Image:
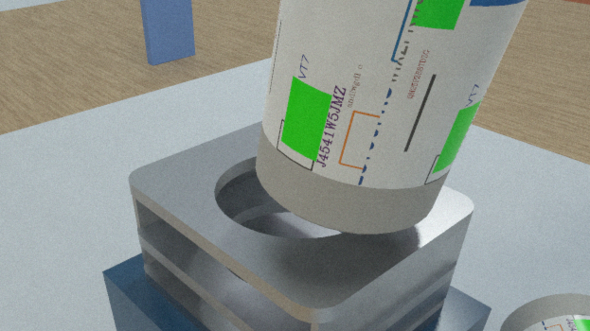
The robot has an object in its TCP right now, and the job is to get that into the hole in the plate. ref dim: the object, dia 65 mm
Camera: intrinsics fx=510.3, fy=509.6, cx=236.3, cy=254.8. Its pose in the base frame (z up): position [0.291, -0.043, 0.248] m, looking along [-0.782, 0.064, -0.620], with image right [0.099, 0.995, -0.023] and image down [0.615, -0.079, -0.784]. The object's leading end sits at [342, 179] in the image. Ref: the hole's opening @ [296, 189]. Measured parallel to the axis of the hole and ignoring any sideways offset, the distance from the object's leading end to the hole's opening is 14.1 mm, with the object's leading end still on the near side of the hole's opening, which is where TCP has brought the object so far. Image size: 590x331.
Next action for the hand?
Tilt the object's back end 8.1° left and 3.1° away from the camera, pivoting on its lower end. Shift the object 17.3 mm left and 14.5 mm away from the camera. Then push it straight in.
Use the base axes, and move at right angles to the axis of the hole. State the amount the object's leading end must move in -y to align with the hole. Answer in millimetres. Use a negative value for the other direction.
12.9
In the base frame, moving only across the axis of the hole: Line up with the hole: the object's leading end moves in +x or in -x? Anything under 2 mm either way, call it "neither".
-x
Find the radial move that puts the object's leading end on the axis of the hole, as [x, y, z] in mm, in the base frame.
[-18.6, -12.9, 0.0]
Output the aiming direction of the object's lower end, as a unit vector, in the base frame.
[-0.09, -0.12, -0.99]
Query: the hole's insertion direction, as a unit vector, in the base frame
[0.00, 0.00, -1.00]
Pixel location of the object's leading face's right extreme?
[426, 195]
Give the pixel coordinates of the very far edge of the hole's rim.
[302, 152]
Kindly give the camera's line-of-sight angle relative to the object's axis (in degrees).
58.1
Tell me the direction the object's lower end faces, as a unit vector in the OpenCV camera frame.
[-0.11, 0.73, 0.68]
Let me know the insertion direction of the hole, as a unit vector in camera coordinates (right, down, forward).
[0.02, 0.78, 0.62]
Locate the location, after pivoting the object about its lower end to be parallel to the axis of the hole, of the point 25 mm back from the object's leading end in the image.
[350, 114]
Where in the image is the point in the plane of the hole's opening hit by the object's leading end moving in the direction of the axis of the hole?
[338, 212]
